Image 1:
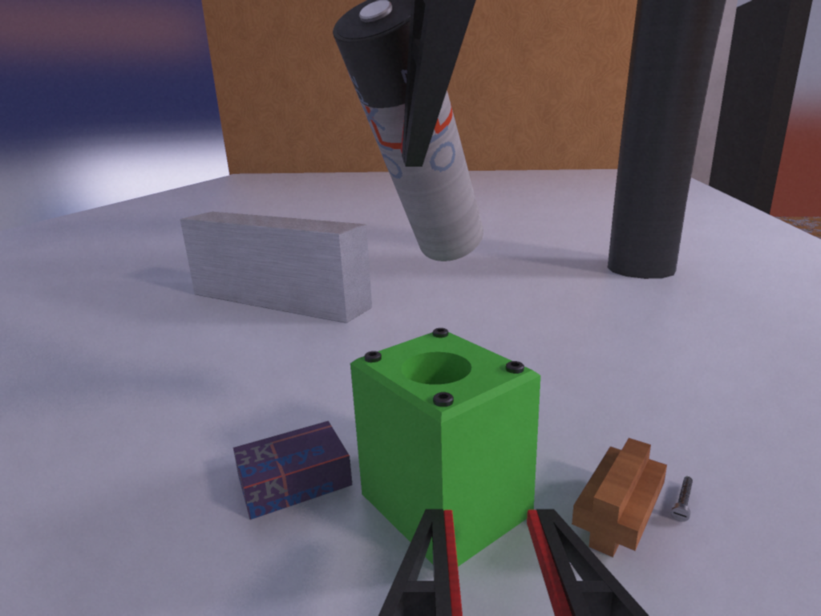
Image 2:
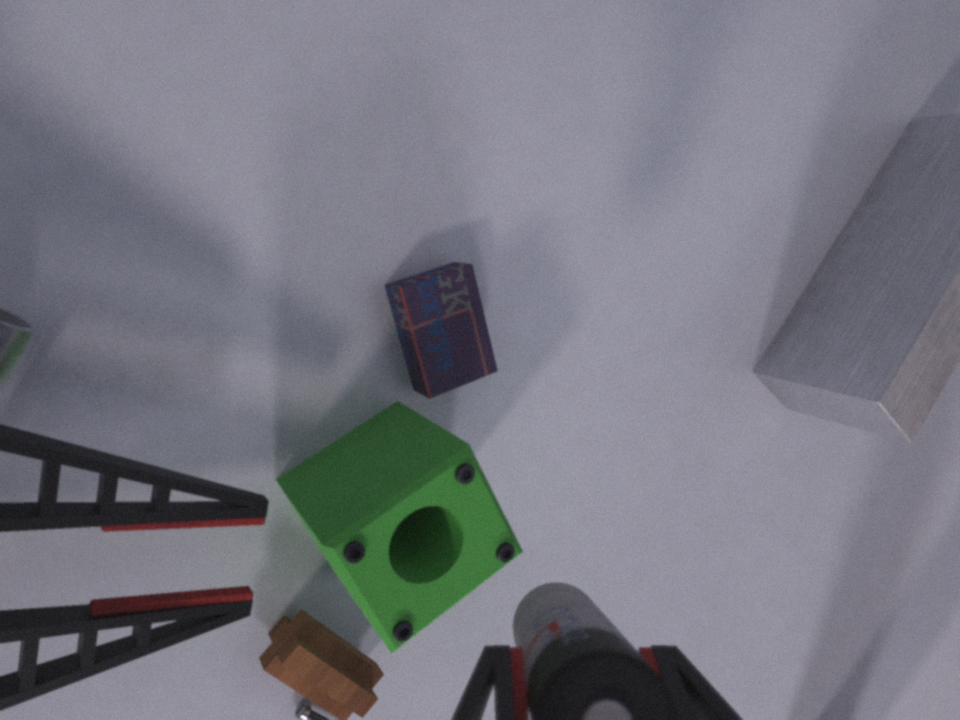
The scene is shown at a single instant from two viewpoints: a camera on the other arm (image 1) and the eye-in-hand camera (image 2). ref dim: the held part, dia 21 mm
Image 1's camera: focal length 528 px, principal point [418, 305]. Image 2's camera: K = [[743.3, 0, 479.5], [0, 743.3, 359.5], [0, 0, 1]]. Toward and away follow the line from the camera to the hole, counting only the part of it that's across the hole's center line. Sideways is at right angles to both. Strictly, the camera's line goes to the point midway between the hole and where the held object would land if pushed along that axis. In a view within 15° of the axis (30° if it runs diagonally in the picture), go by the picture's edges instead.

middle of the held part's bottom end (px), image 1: [451, 237]
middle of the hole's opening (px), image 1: [436, 367]
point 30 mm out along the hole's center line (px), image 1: [433, 274]
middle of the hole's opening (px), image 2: [427, 545]
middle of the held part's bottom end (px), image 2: [556, 627]
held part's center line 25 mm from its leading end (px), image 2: [569, 652]
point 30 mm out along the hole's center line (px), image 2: [479, 595]
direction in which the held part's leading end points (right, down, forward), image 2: [0.00, 0.15, 0.99]
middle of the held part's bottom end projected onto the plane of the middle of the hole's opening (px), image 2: [485, 565]
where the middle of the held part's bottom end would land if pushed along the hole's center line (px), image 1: [452, 340]
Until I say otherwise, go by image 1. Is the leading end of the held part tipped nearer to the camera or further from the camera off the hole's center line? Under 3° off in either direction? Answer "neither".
further
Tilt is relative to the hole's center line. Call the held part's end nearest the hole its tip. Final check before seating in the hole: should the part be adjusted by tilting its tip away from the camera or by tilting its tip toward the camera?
It should be adjusted by tilting its tip 31° toward the camera.
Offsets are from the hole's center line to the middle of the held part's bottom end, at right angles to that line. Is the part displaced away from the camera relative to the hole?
Yes
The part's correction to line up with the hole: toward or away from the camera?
Toward
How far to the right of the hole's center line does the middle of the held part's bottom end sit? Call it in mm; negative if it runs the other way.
5.4
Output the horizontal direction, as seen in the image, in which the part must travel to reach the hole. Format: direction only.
left
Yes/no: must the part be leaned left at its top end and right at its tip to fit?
no
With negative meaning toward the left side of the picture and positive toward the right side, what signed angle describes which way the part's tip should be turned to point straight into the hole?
-13°
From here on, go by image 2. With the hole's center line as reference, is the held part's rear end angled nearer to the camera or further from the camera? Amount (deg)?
33° nearer
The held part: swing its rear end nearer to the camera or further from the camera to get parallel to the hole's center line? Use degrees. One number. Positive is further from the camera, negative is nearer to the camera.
33
